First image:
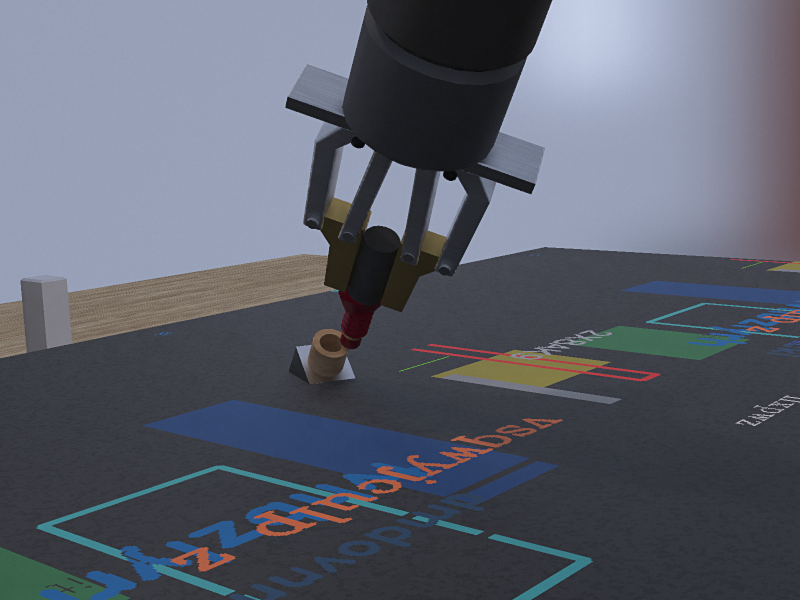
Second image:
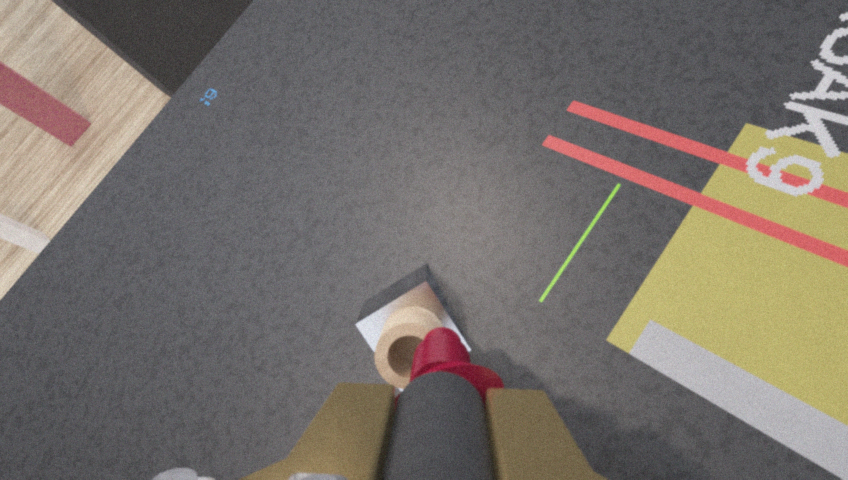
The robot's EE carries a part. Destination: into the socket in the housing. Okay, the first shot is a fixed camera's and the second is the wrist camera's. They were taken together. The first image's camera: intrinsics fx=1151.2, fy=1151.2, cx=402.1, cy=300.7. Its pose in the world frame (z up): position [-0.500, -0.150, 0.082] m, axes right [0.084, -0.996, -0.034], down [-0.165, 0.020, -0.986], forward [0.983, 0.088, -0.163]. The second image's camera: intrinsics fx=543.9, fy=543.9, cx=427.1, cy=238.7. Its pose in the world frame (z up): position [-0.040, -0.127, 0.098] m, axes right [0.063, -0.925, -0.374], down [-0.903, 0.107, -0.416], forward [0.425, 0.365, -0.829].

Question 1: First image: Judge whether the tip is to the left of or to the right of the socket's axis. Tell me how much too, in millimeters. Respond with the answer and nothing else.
right, 7.7 mm
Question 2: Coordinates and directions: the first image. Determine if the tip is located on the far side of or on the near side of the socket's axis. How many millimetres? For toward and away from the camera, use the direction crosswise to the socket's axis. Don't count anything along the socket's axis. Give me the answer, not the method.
far side, 3.0 mm
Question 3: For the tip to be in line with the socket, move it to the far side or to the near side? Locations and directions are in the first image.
near side
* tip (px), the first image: (350, 341)
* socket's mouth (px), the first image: (331, 342)
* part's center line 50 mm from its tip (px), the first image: (374, 263)
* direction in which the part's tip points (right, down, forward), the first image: [-0.23, 0.67, 0.71]
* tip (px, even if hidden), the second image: (442, 345)
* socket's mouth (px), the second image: (409, 356)
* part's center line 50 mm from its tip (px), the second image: (438, 473)
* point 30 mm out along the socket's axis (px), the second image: (397, 419)
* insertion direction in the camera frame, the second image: [0.04, -0.16, 0.99]
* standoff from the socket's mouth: 1.0 mm
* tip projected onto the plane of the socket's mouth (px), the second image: (442, 343)
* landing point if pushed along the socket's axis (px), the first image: (349, 343)
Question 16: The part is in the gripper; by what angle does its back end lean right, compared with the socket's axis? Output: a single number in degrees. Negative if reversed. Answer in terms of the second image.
0
